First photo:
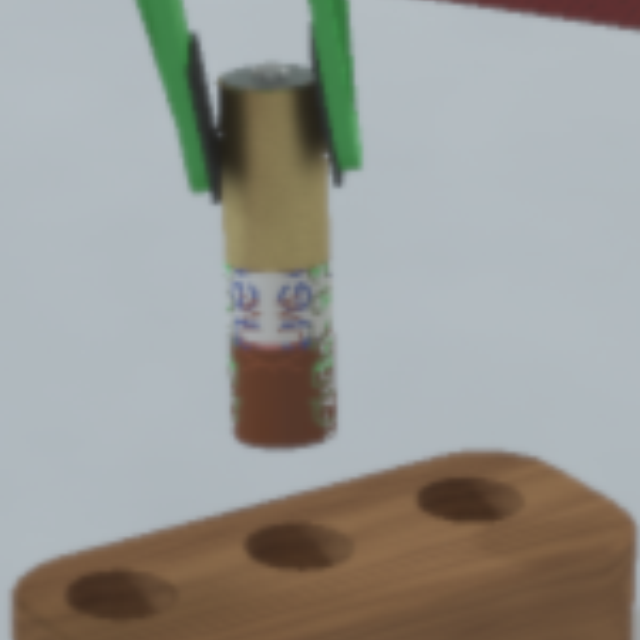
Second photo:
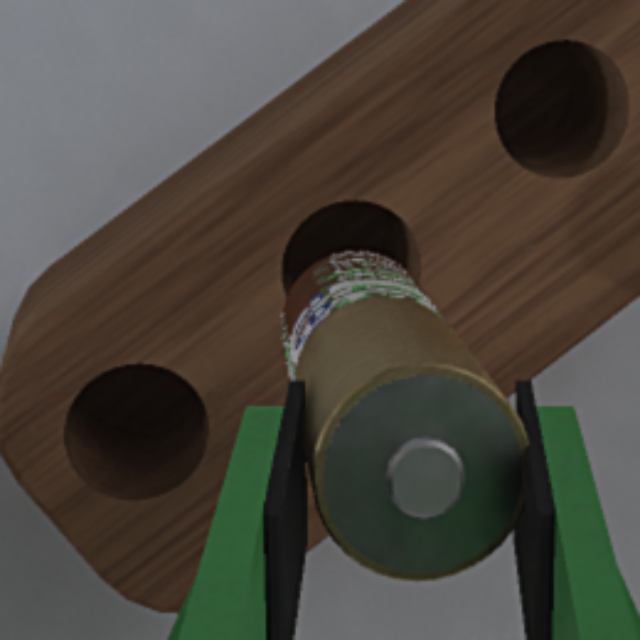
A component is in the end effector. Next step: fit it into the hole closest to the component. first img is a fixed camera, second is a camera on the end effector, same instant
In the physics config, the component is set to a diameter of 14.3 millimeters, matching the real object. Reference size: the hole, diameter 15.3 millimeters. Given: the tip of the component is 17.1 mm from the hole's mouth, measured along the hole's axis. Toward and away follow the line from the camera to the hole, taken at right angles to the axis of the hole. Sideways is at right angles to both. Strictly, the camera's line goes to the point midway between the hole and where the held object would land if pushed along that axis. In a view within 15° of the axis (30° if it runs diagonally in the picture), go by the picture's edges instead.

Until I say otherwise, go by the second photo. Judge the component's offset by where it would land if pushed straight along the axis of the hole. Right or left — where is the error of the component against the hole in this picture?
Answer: Left
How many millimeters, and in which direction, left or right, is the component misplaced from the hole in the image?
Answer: 2.4 mm, left
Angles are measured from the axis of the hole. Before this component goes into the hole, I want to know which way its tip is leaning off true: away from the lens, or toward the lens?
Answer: Away from the lens
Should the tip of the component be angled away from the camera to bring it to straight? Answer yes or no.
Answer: no
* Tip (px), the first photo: (284, 434)
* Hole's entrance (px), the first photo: (299, 546)
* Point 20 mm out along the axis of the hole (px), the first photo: (301, 412)
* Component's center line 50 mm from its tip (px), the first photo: (270, 76)
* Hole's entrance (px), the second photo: (352, 269)
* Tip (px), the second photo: (355, 323)
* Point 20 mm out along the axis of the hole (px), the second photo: (382, 321)
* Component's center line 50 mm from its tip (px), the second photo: (423, 474)
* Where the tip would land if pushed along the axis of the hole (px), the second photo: (331, 279)
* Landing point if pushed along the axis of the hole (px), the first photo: (282, 549)
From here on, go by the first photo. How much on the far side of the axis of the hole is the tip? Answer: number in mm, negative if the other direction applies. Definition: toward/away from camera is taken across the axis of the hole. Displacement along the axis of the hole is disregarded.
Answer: -0.9
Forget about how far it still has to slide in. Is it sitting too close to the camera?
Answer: Yes
